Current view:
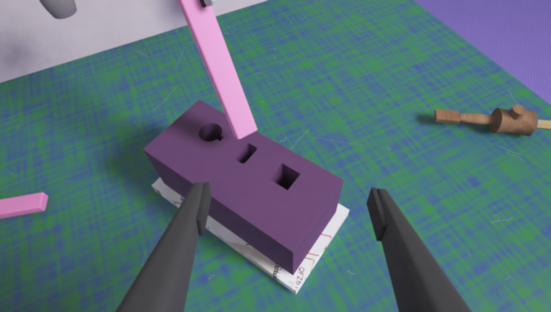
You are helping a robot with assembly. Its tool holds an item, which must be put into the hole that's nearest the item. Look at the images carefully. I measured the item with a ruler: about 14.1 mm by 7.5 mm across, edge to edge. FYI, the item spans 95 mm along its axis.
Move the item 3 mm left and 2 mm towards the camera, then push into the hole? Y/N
No. Tilt the item's tail end 9.9 degrees right and 24.6 degrees towards the camera, pivoting on its tip. Turn it 22.6 degrees counterclockwise, as seen from its tail end. Then make that move, and guide it straight in.

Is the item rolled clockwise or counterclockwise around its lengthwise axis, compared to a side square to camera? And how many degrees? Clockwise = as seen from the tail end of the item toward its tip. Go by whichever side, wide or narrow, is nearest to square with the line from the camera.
counterclockwise, 13.3 degrees
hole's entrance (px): [245, 153]
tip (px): [246, 133]
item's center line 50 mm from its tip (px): [215, 56]
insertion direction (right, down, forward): [0.04, 0.57, 0.82]
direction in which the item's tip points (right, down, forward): [0.29, 0.80, 0.52]
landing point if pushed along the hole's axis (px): [249, 150]
